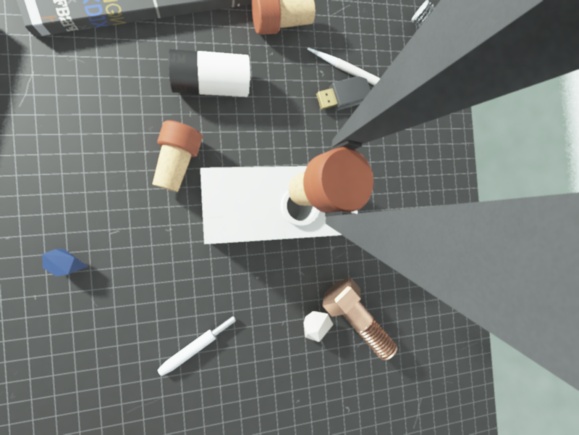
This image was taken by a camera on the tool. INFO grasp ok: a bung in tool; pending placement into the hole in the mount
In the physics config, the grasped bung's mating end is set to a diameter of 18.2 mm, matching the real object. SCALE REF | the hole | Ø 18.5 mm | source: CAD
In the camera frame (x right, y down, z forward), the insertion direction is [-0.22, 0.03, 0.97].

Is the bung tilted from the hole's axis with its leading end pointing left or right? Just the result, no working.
Left
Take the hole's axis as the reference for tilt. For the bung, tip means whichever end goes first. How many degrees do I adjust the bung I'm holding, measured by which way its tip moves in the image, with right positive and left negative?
11°
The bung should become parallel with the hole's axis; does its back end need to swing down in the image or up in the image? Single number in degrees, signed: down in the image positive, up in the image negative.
0
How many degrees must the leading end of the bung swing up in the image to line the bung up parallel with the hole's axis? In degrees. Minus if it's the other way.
0
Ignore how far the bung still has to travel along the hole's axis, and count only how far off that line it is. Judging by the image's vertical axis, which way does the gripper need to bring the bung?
Down
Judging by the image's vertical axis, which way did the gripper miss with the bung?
Up
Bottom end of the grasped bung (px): (302, 189)
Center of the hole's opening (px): (301, 205)
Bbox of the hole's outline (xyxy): [286, 190, 316, 221]
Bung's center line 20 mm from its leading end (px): (322, 185)
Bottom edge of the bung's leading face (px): (302, 205)
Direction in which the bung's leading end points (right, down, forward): [-0.40, 0.02, 0.92]
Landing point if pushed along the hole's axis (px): (288, 195)
